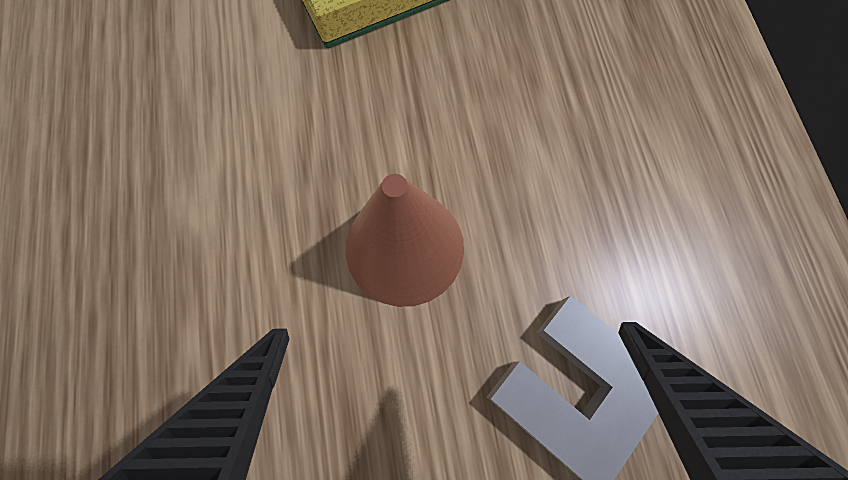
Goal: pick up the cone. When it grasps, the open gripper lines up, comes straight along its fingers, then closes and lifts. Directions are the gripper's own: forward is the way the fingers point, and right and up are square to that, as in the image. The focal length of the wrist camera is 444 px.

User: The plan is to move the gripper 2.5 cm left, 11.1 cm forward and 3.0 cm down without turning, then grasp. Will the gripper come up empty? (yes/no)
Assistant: no

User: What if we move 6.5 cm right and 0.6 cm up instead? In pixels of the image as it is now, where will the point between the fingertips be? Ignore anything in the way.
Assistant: (654, 313)

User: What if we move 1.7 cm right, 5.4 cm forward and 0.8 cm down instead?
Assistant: (484, 253)

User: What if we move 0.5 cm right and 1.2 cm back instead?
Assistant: (474, 358)

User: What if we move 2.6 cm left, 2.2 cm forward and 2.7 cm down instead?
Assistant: (385, 340)

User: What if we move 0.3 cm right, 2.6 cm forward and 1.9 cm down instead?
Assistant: (456, 317)

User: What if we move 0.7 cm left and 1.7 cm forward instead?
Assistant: (432, 297)

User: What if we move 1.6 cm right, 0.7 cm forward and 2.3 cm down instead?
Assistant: (494, 359)

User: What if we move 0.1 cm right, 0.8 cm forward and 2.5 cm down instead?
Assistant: (454, 362)
